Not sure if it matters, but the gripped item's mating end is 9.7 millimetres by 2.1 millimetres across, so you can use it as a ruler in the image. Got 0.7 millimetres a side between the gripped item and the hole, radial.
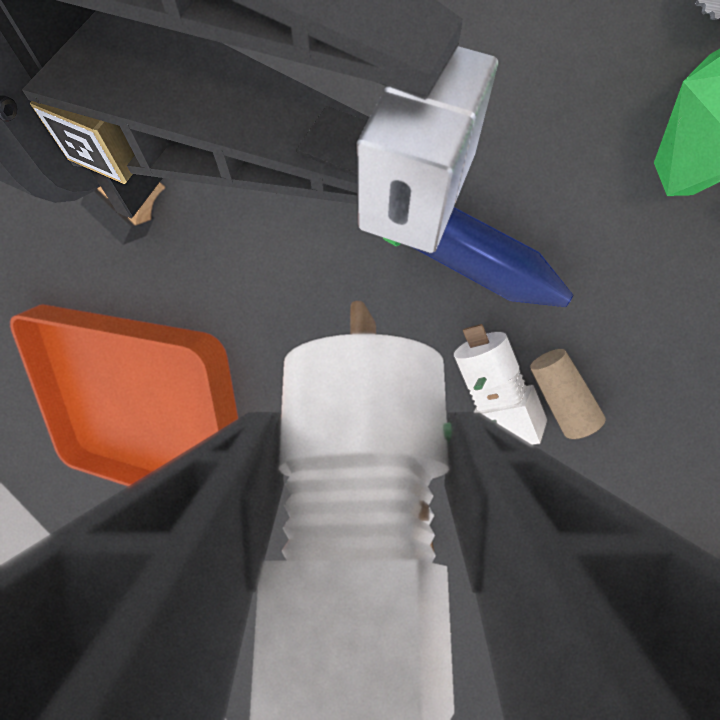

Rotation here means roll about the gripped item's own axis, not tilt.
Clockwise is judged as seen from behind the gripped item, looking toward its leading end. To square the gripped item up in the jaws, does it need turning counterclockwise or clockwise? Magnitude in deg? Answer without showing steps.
Clockwise, 15°
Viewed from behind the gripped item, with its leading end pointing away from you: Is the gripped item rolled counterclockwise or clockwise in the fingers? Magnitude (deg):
Counterclockwise, 15°
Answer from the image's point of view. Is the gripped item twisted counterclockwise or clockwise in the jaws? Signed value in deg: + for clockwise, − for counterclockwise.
-15
